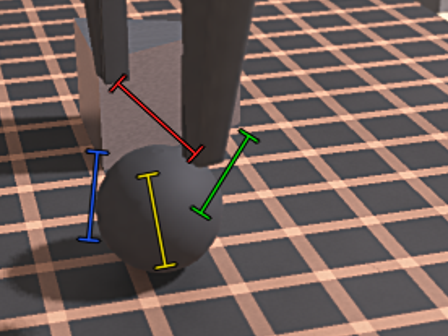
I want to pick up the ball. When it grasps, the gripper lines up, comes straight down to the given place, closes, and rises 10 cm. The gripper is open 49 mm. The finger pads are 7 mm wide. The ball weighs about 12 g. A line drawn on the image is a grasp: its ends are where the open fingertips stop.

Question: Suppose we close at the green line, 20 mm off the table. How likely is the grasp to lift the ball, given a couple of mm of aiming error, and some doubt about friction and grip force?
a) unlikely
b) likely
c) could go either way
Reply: a
